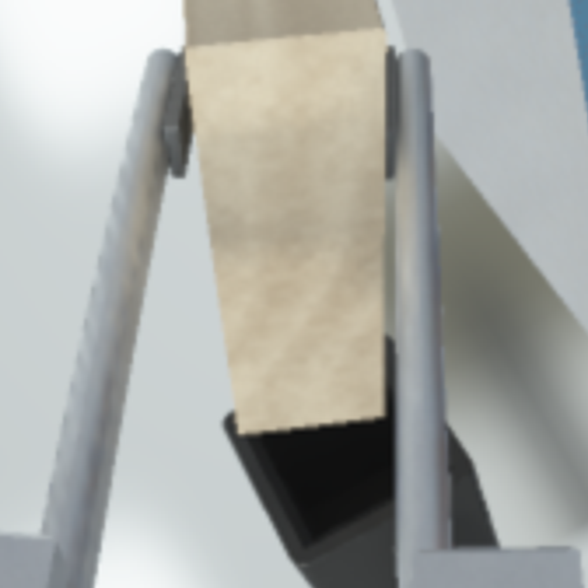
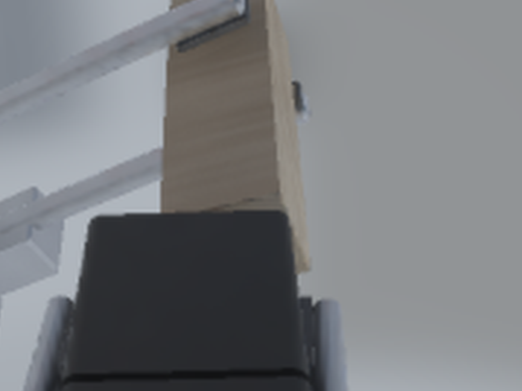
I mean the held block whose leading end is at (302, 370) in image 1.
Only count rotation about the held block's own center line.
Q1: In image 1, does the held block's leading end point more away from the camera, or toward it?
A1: away
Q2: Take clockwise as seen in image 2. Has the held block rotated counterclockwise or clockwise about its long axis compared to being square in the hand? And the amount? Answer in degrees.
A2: 9.7° clockwise
